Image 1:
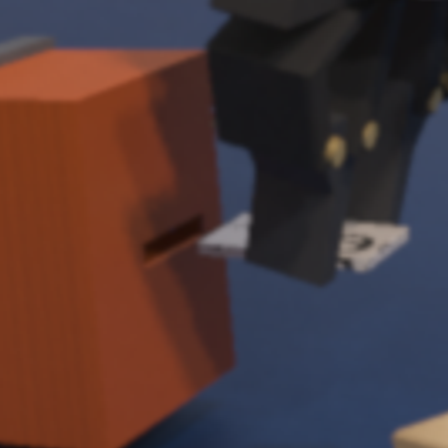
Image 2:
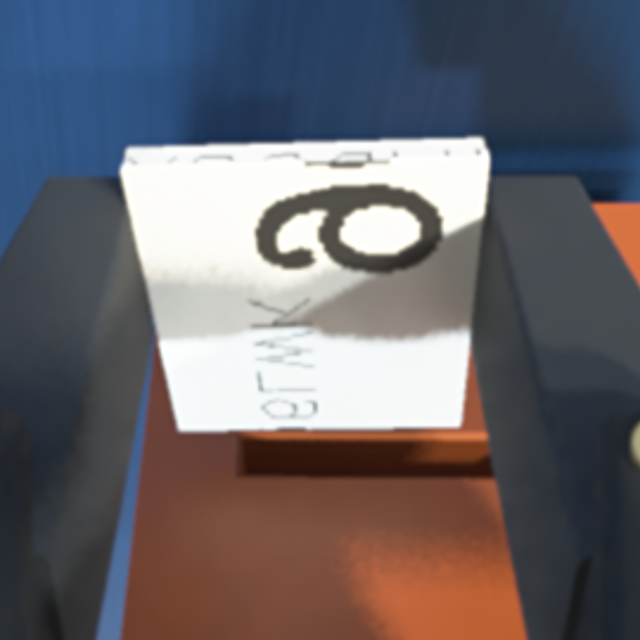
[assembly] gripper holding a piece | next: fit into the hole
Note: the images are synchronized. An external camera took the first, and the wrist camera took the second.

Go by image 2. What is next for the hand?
Tilt the piece's tail end 2° right and 3° closer to the camera, pivoting on its leading end. Move the piece 5.7 mm right and 0.8 mm farther from the camera. Then guide it straight in.
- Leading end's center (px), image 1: [221, 232]
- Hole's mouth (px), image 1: [174, 239]
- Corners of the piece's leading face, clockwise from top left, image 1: [197, 242], [244, 213], [245, 223], [197, 253]
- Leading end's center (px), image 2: [318, 418]
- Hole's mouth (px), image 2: [381, 455]
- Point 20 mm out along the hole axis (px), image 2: [393, 332]
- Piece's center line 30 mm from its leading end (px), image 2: [304, 174]
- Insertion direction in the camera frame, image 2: [0.02, 0.69, 0.73]
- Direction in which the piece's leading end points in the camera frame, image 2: [0.05, 0.73, 0.69]
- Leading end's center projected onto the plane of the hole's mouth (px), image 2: [318, 457]
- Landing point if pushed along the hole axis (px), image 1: [187, 231]
